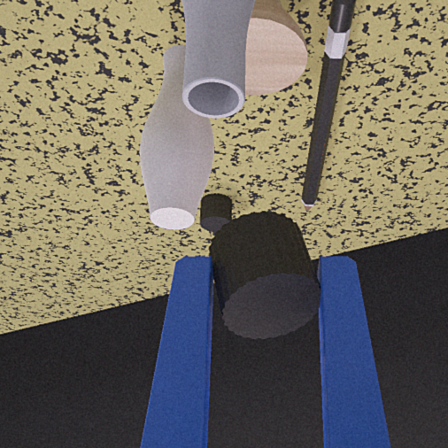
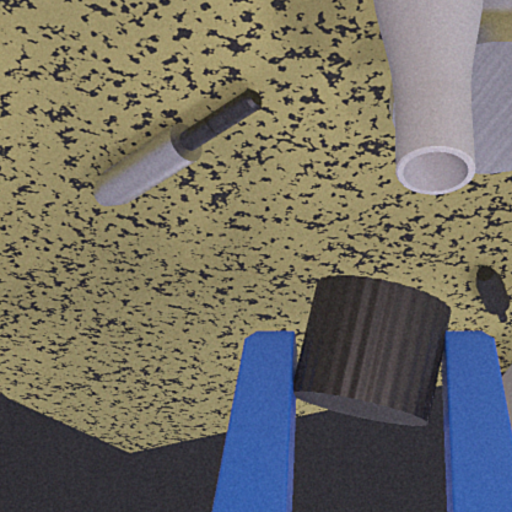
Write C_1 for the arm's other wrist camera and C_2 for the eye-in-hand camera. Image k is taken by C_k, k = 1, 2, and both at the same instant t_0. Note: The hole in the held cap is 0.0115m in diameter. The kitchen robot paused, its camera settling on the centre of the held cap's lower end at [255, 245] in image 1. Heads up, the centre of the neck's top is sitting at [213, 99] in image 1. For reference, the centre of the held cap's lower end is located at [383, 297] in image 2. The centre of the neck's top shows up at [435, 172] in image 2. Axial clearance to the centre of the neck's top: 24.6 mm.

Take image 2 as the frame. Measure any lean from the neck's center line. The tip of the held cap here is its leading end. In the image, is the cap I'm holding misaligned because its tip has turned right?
Yes
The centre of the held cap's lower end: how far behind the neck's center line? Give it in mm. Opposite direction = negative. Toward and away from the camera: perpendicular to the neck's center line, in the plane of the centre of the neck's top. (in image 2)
-9
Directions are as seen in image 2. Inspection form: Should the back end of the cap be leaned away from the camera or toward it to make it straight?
The back end should be leaned 15° toward the camera.
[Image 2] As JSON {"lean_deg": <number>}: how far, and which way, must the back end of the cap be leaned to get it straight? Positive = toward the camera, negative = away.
{"lean_deg": 15}
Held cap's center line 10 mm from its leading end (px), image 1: [268, 290]
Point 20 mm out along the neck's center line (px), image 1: [209, 196]
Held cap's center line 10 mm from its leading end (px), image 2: [365, 379]
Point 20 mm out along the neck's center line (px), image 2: [440, 298]
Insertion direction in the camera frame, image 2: [0.00, -0.88, 0.48]
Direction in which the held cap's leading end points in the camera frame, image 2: [0.21, -0.95, 0.23]
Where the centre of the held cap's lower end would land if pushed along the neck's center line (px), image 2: [382, 132]
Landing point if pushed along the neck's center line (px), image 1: [256, 129]
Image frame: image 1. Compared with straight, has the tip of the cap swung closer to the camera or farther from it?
farther
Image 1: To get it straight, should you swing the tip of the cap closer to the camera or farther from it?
closer
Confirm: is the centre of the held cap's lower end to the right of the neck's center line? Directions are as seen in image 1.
Yes
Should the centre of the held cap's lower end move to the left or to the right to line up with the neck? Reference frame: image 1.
Left
